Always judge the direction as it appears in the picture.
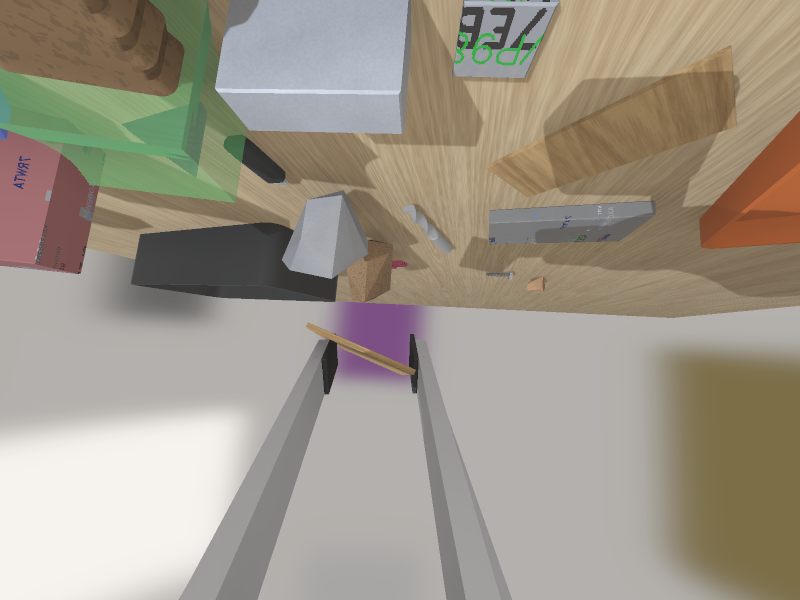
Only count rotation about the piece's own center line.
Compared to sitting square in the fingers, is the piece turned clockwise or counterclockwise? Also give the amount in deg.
clockwise, 23.4°
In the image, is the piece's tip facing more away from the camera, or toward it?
away
